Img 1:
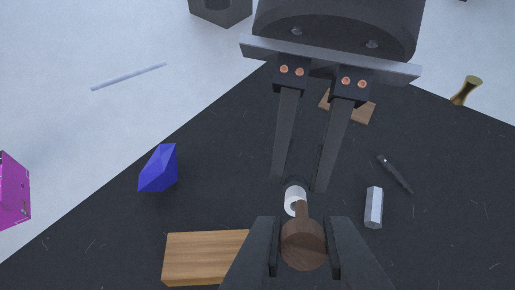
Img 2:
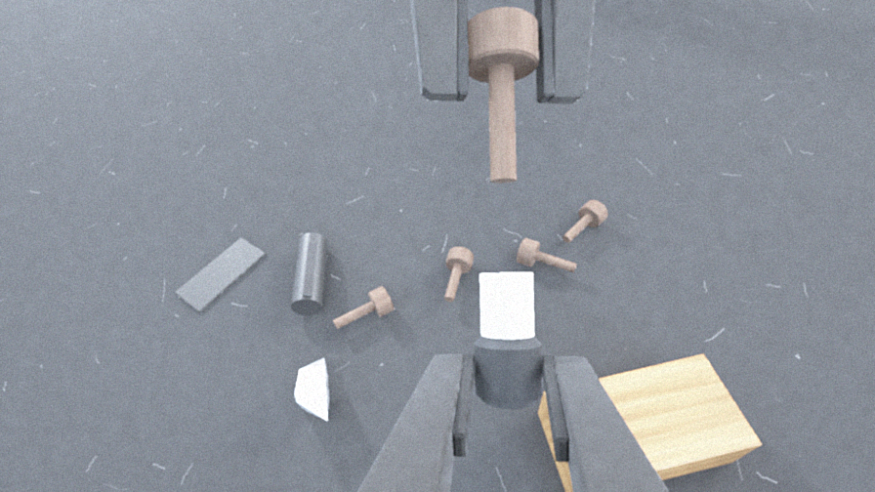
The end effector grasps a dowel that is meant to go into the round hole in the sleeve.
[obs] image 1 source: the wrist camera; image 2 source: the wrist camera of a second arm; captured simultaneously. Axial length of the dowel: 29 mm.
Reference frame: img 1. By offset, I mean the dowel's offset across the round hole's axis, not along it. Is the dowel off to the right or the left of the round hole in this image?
The right

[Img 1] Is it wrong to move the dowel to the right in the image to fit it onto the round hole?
Yes

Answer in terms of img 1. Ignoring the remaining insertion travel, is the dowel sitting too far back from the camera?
No.

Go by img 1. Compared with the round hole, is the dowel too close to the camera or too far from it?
Too close

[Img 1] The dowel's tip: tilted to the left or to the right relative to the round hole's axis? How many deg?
0.0°

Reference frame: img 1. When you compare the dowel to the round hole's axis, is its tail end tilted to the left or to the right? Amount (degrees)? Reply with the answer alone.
0.0°
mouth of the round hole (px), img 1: [295, 206]
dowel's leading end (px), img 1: [301, 204]
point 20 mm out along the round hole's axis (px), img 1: [295, 230]
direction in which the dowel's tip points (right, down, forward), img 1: [0.15, -0.25, 0.96]
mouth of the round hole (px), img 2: [506, 273]
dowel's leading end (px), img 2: [503, 180]
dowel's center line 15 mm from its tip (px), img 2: [501, 100]
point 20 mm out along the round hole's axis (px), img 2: [503, 176]
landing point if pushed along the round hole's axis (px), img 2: [505, 274]
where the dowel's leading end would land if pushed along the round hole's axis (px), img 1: [300, 187]

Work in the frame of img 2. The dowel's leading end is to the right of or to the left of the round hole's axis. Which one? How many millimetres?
0 mm

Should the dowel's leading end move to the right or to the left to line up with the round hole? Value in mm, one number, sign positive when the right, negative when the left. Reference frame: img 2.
0
